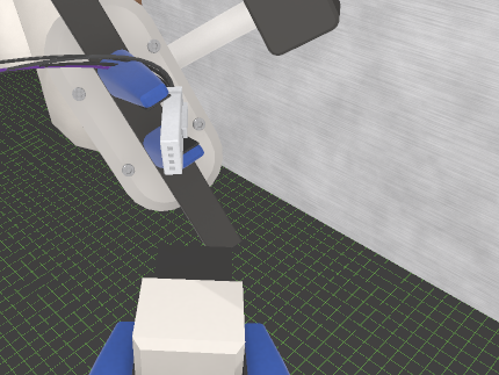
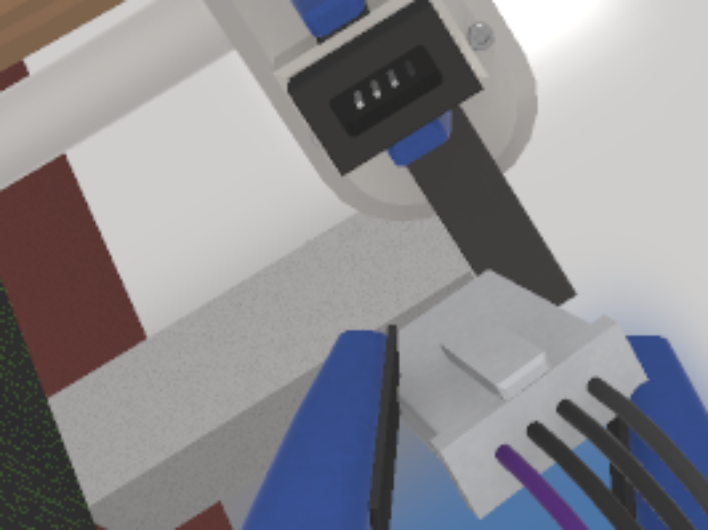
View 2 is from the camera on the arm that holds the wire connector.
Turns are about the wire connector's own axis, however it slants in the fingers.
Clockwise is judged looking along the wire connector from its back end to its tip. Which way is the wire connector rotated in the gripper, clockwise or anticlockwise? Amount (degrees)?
30° anticlockwise
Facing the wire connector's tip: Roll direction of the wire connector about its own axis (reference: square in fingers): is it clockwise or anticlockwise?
Clockwise
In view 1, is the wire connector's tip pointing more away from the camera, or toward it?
Toward
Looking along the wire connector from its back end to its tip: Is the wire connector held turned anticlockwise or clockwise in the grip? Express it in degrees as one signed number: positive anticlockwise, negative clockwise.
30
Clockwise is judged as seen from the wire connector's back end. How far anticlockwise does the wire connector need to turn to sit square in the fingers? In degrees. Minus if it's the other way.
-30
